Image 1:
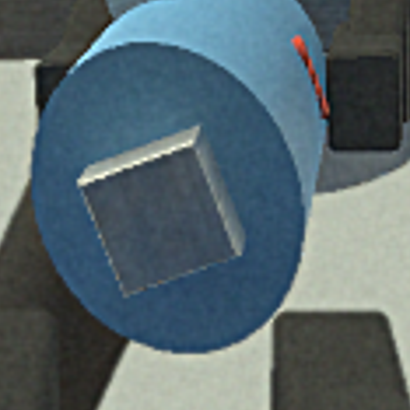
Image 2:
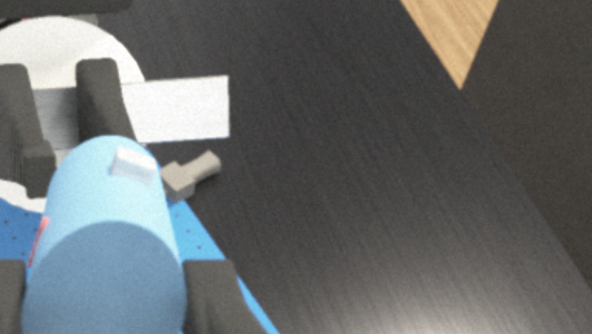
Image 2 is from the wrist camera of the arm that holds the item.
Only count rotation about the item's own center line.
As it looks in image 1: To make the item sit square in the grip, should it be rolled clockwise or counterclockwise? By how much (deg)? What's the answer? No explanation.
Clockwise, 18.9°
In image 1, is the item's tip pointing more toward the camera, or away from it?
Toward
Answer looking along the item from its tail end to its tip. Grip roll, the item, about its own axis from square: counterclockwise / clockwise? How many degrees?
Clockwise, 18.9°
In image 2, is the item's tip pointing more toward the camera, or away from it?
Away
